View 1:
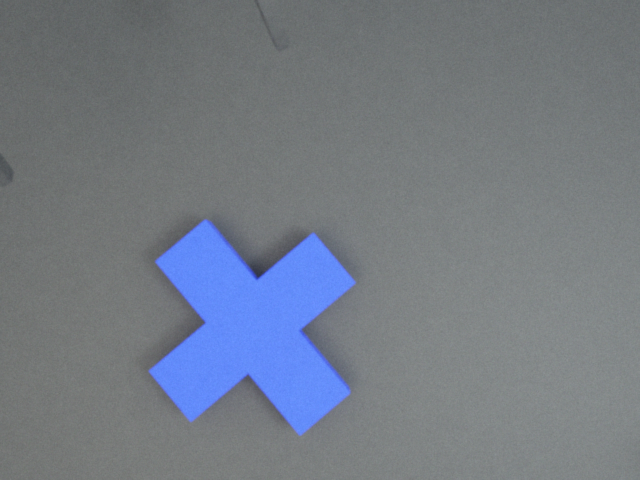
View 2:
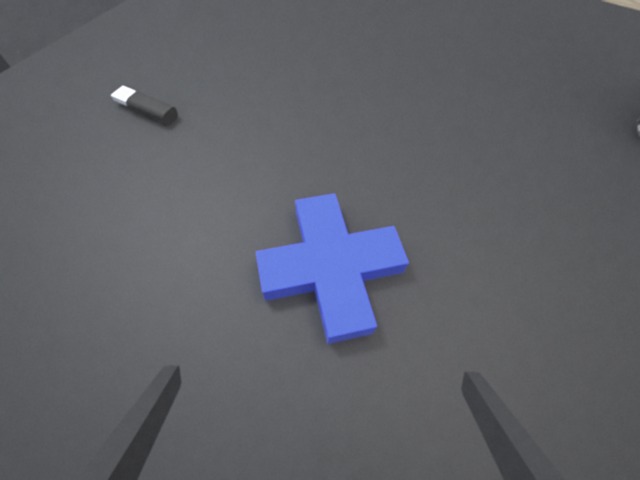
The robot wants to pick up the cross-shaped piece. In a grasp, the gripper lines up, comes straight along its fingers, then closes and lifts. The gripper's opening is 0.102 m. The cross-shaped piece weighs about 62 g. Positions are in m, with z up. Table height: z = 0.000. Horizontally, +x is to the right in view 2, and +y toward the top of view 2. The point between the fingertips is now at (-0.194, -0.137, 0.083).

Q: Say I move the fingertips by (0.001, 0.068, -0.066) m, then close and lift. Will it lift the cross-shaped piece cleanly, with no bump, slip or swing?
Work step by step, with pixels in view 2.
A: Open fingertips: (237, 278) and (402, 283)
Their height above the table: 0.017 m
Way in: clear.
The fingers overlap it by 0.002 m from their tips.
They meet a corner or a slope.
That's too steep for friction to hold.
Answer: No.

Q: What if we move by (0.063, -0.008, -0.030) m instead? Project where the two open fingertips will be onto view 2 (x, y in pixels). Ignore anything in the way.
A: (347, 408) and (585, 413)

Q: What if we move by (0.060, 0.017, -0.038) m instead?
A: (337, 351) and (548, 356)

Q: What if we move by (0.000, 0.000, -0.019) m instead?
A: (194, 383) and (445, 388)

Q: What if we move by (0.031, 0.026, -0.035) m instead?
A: (278, 332) and (488, 337)
